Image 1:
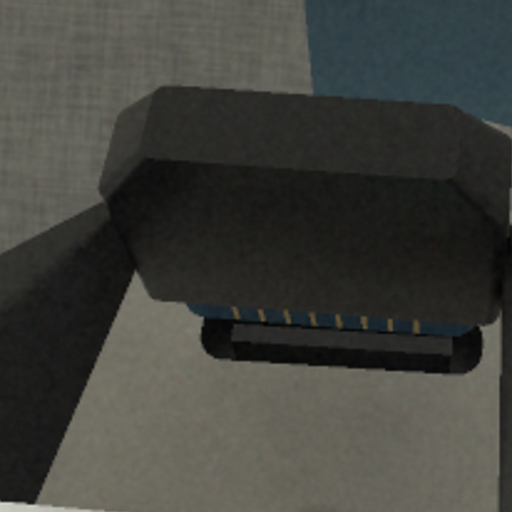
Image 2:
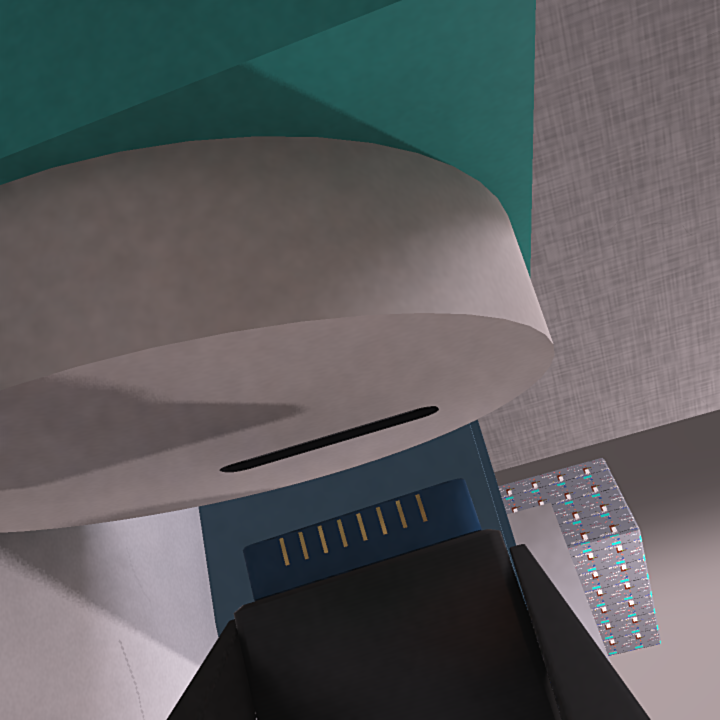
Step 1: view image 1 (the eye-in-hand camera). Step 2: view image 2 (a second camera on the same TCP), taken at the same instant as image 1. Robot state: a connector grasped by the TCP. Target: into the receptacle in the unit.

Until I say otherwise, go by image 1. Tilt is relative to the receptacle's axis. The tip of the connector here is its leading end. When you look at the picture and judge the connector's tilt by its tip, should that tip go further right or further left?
The tip should go further left.

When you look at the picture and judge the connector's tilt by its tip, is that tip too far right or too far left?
The tip is too far right.

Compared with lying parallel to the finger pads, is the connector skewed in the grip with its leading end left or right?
Right

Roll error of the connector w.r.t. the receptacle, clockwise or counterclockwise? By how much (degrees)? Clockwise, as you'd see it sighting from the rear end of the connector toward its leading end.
Clockwise, 2°

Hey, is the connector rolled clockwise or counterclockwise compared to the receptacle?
Clockwise

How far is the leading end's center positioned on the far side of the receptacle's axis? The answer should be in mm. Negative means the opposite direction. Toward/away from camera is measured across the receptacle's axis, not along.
+0.2
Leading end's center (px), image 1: (331, 298)
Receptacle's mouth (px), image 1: (342, 336)
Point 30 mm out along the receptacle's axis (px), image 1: (336, 215)
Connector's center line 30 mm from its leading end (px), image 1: (308, 163)
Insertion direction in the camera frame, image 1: [-0.04, 0.60, 0.80]
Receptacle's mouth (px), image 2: (327, 440)
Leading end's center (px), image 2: (352, 514)
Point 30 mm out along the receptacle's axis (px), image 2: (382, 666)
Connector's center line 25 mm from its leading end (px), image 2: (408, 711)
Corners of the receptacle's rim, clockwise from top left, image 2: (212, 469), (435, 403), (441, 412), (233, 473)
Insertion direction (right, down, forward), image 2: [-0.24, -0.93, 0.29]
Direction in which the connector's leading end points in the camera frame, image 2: [-0.28, -0.91, 0.31]
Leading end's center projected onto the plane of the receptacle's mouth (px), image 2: (334, 438)
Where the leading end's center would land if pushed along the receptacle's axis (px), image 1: (333, 335)
